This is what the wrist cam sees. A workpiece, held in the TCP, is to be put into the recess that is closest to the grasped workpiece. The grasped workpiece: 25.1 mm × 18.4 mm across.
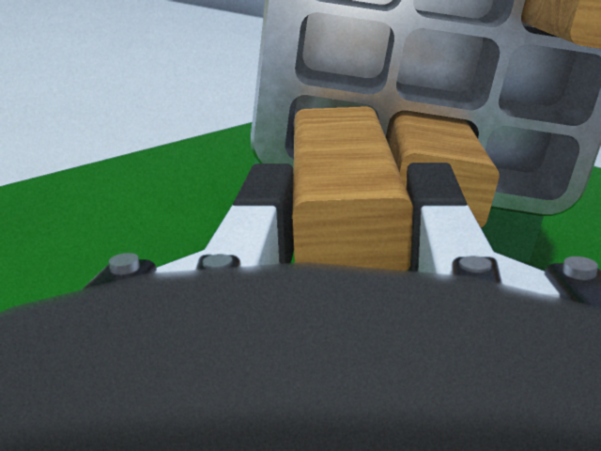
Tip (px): [335, 136]
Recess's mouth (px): [331, 133]
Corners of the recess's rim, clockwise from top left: [291, 92], [381, 106], [369, 172], [283, 158]
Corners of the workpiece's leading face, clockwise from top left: [293, 109], [376, 106], [375, 163], [296, 166]
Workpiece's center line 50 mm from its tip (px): [347, 203]
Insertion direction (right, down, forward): [0.09, -0.39, 0.92]
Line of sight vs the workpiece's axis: 19°
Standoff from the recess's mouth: 7.0 mm
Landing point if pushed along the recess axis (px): [336, 130]
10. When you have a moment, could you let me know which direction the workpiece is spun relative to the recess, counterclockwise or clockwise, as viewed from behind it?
Counterclockwise
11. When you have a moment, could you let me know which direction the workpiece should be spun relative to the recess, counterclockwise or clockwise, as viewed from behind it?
Clockwise
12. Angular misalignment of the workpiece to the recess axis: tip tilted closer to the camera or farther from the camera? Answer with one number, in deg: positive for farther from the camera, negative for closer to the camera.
-2
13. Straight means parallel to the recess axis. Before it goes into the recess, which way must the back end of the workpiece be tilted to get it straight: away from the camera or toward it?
The back end must be tilted 2° toward the camera.
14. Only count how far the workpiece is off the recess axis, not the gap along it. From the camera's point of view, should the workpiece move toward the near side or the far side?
Toward the far side.
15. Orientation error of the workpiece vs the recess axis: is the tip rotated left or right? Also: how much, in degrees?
Left, 6°
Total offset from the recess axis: 1.8 mm
